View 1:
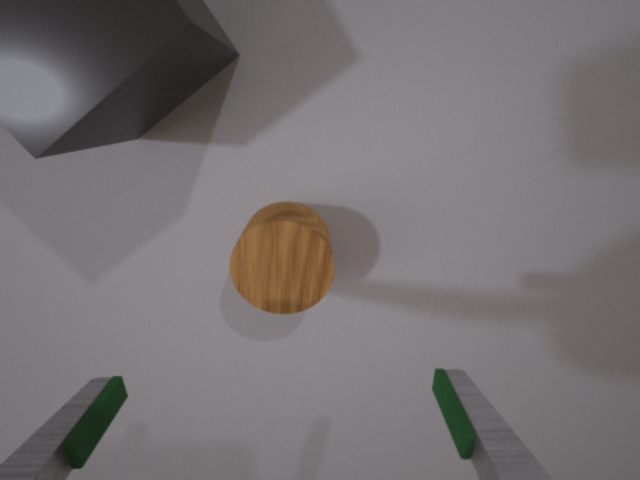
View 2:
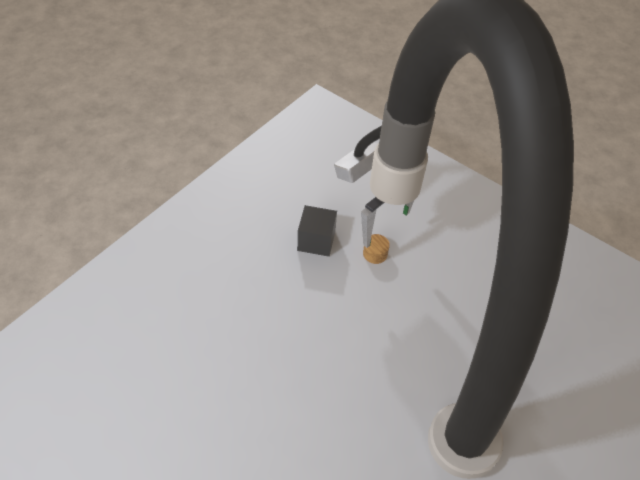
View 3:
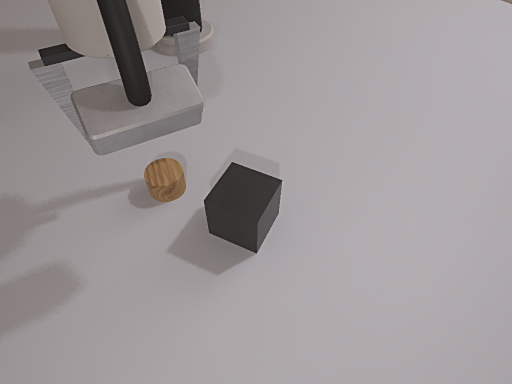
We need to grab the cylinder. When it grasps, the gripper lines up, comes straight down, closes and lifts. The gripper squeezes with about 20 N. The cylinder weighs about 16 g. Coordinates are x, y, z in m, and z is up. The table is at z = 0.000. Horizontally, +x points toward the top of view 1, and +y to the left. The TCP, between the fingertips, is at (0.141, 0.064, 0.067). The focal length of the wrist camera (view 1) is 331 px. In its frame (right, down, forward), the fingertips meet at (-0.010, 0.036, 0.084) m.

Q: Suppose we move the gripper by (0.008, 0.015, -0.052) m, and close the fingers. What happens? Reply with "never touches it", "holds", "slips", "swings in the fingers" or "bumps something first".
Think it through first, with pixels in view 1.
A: Open fingertips: (153, 265) and (353, 261)
Their height above the table: 0.014 m
Way in: clear.
The fingers overlap it by 0.010 m from their tips.
Width at the pads: 0.037 m
Once gripped, the pads press on it head-on.
Weight: about 16 g
Center of mass: (285, 256), 0.002 m horizontally from the middle of where it's gripped
The pads can hold that.
Answer: holds

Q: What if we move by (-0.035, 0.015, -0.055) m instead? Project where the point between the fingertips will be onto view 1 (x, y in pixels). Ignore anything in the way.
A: (262, 347)

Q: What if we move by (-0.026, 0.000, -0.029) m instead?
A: (290, 375)
